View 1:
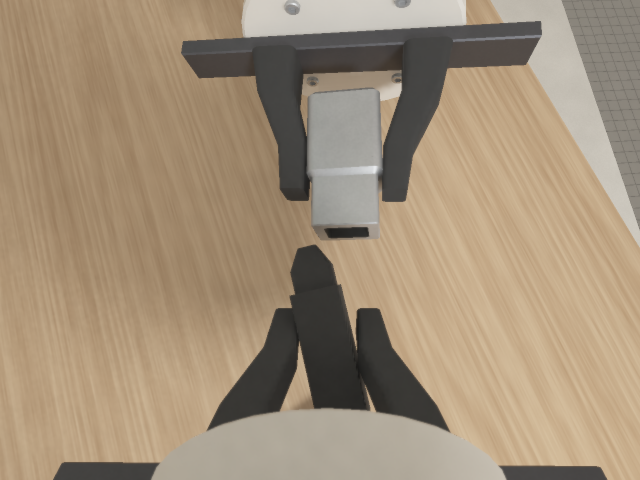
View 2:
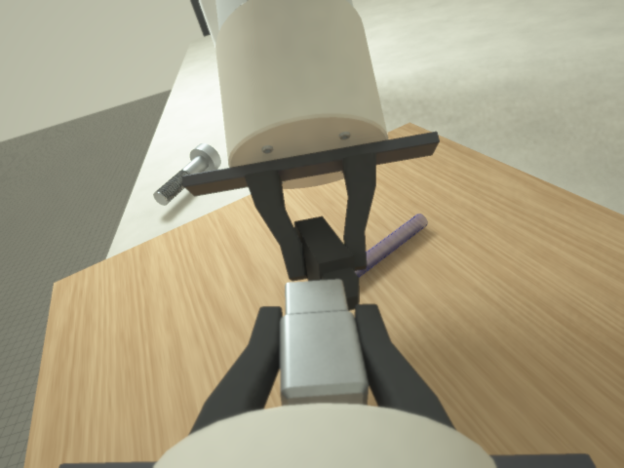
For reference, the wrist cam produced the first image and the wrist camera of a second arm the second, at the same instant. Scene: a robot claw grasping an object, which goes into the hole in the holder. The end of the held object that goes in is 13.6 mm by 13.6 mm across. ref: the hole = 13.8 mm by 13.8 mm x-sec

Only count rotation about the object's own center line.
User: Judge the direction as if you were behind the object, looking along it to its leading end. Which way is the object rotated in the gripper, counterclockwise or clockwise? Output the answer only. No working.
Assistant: Counterclockwise
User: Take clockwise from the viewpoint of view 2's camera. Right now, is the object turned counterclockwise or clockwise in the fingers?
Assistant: Clockwise
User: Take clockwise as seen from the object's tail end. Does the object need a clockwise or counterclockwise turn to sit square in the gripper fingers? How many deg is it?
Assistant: 5 degrees clockwise
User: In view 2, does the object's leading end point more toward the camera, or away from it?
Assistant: Toward
